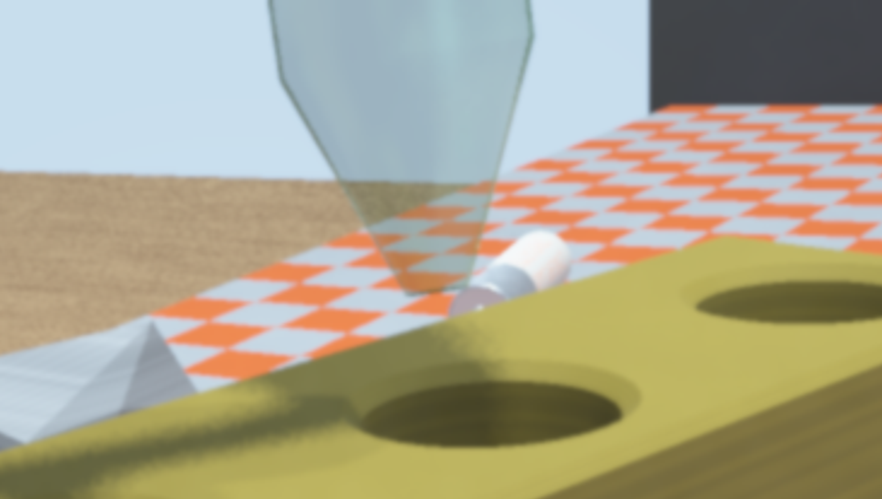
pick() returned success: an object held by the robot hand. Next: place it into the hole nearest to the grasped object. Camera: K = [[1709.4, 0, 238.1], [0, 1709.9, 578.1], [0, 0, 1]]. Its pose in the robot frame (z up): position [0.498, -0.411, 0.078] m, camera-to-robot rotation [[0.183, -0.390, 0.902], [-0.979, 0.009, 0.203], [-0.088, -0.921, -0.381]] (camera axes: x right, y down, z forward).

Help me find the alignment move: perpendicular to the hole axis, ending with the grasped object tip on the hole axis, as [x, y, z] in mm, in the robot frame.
[2.5, -4.9, 0.0]
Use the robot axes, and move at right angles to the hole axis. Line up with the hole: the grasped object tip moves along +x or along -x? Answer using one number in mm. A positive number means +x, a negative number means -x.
2.5
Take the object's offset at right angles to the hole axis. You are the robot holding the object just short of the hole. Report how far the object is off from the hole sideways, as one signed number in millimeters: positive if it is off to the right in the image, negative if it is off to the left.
-5.1 mm
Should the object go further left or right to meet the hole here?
right
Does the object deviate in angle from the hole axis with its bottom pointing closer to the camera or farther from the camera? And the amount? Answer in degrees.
closer, 9.9°
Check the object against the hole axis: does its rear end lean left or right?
left
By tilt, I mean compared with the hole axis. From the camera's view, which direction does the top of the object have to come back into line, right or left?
Right
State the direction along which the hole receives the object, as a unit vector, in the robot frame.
[0.00, 0.00, -1.00]
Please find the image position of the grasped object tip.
[437, 291]
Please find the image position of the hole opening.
[489, 400]
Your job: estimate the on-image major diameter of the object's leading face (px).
63 px
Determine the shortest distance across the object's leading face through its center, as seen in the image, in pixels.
4 px
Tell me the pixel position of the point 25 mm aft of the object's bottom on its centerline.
[404, 48]
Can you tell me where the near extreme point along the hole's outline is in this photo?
[492, 441]
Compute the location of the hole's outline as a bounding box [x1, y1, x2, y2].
[359, 364, 622, 442]
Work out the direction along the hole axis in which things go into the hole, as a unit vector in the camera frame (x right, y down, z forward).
[0.09, 0.92, 0.38]
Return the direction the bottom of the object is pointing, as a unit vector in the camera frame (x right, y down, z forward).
[0.16, 0.97, 0.20]
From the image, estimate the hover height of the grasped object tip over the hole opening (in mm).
13.0 mm
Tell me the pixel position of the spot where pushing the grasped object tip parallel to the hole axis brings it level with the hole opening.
[442, 408]
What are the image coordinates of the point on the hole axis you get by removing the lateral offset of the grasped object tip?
[485, 283]
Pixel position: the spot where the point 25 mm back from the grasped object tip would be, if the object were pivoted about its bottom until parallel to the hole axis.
[426, 45]
